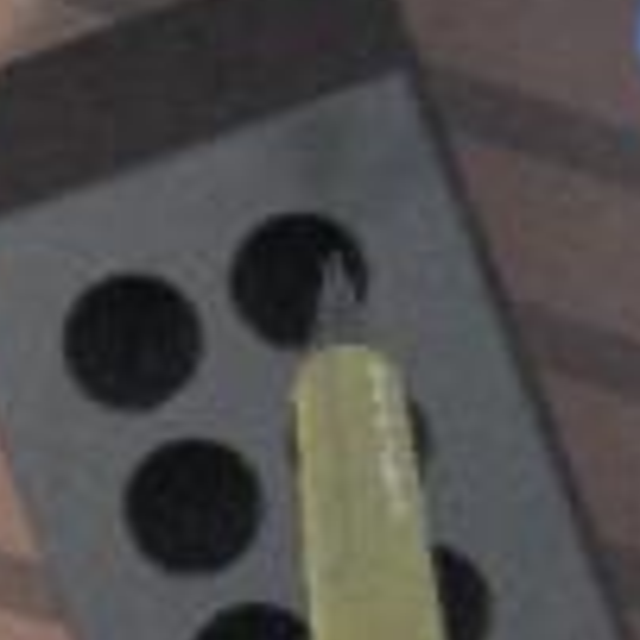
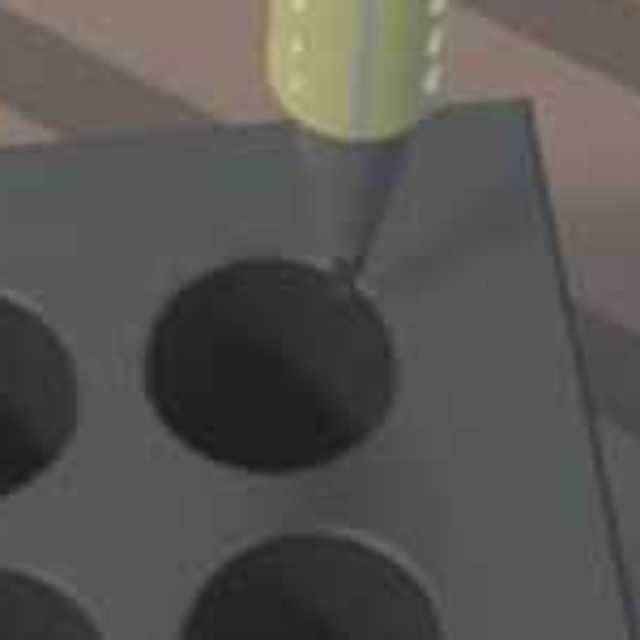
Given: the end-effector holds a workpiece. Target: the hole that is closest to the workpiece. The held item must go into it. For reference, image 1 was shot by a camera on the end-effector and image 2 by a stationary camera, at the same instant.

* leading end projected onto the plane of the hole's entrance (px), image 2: [343, 313]
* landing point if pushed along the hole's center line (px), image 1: [331, 244]
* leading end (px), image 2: [344, 291]
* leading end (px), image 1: [333, 257]
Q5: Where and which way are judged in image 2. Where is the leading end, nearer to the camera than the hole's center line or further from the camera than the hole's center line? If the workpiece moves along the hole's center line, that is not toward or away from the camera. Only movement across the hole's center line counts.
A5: further
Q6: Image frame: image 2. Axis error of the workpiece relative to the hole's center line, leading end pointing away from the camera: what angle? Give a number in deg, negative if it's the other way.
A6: 0
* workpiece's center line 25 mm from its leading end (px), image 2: [360, 47]
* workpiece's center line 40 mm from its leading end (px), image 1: [364, 523]
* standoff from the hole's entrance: 2.4 mm
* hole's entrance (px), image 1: [299, 283]
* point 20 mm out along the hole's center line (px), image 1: [309, 402]
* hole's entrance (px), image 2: [271, 359]
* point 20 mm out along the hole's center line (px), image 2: [279, 172]
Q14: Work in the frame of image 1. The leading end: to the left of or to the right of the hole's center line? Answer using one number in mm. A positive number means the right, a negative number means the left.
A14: 3.9
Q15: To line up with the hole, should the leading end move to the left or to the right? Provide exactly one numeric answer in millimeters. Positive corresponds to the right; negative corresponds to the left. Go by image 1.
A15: -3.9
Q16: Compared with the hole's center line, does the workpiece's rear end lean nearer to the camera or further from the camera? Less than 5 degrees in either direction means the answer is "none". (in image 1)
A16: none
